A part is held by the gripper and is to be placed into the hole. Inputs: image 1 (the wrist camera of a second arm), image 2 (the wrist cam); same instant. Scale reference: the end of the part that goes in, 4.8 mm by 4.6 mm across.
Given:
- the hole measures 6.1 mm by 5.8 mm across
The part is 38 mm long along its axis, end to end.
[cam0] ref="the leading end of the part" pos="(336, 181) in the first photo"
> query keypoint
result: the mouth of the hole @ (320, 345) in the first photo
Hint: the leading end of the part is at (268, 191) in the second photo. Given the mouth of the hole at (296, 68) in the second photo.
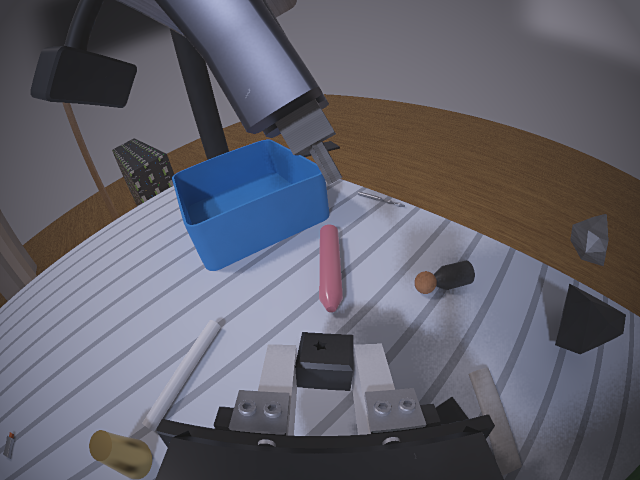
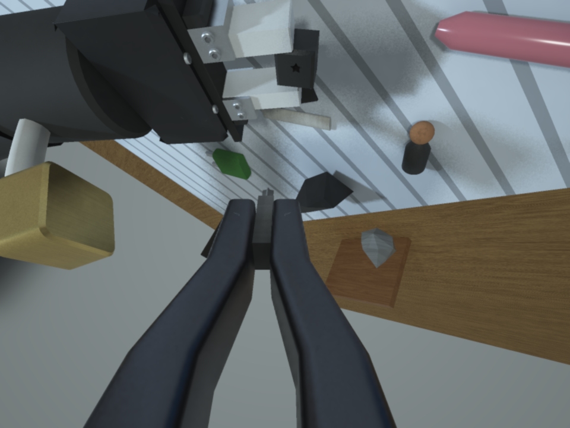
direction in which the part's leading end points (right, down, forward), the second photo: [0.00, -0.63, 0.78]
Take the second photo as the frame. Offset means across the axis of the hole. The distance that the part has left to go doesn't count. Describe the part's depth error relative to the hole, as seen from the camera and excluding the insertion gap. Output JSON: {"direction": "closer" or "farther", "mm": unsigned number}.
{"direction": "farther", "mm": 5.0}
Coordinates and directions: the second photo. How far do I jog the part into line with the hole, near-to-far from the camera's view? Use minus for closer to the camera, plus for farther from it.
-5.0 mm
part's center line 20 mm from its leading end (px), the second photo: (265, 221)
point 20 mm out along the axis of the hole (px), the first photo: (320, 309)
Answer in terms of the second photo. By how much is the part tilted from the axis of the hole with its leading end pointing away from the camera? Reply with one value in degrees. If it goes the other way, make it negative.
32
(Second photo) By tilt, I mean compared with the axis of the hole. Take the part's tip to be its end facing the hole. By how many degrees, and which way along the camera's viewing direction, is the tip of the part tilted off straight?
32° away from the camera
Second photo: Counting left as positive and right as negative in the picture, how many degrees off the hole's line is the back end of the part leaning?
-5°
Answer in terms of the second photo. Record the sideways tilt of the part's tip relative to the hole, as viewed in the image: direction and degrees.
Left, 5°
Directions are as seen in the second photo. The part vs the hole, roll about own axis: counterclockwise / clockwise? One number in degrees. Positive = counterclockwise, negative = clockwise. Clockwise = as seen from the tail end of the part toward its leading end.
0
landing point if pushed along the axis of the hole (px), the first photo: (332, 347)
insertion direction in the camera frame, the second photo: [0.19, -0.92, 0.35]
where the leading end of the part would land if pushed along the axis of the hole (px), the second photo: (295, 76)
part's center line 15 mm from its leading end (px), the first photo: (310, 136)
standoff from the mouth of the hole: 67.7 mm
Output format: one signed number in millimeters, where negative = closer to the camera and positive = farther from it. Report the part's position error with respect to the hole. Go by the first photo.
-0.9
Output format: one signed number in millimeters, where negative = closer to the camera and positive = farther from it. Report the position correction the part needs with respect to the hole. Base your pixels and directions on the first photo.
0.9
